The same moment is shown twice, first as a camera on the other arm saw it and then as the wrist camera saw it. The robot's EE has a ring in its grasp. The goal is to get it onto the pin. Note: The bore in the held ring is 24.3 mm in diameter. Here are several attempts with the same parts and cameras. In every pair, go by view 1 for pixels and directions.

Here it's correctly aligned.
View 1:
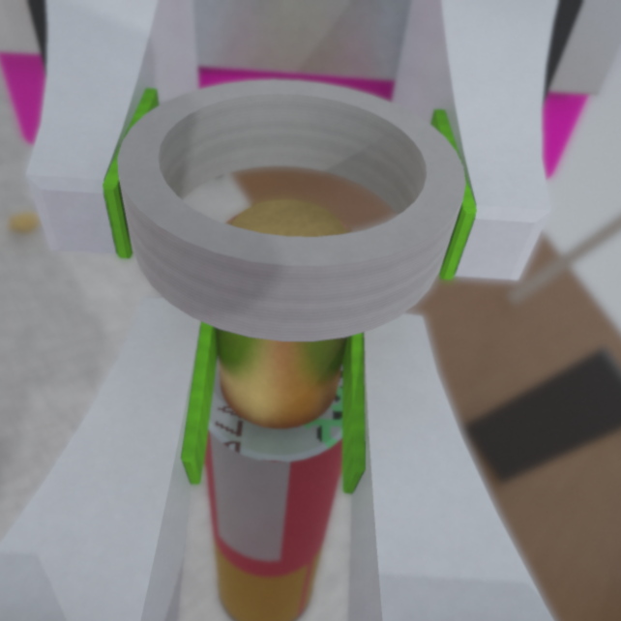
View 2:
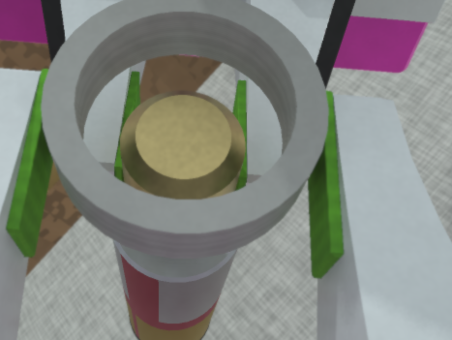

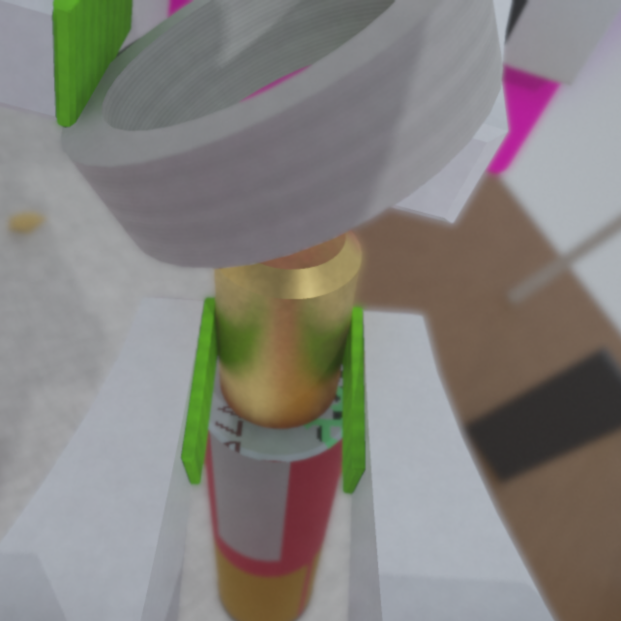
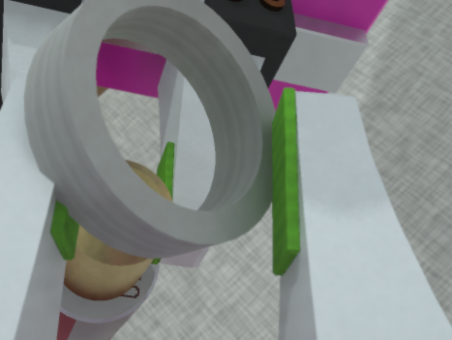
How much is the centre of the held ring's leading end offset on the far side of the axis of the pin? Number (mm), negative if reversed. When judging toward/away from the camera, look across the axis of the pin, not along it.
-5

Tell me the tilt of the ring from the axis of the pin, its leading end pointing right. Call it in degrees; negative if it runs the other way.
+26

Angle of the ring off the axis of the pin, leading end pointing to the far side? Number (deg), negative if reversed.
0

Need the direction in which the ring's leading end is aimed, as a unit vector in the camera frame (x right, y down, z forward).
[0.39, 0.62, 0.68]

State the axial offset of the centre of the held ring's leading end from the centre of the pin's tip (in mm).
13

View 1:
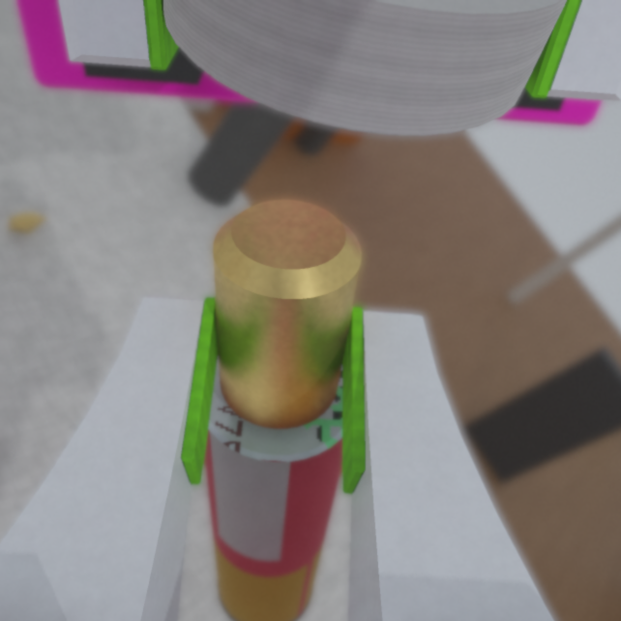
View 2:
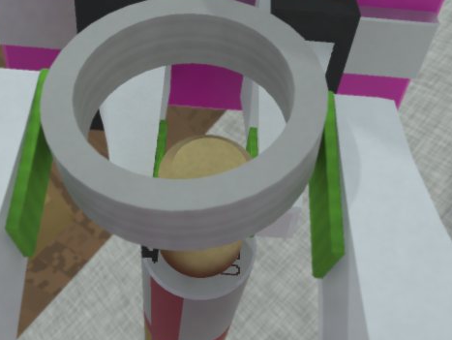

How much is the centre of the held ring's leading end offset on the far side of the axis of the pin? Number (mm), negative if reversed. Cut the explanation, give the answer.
+6

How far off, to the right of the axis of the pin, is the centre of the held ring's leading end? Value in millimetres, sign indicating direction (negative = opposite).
+4

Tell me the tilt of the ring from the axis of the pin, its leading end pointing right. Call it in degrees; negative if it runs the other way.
-6

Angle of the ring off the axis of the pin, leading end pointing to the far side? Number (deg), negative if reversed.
+3

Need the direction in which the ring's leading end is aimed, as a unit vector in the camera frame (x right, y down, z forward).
[-0.16, 0.61, 0.77]

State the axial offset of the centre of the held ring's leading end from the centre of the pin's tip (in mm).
17
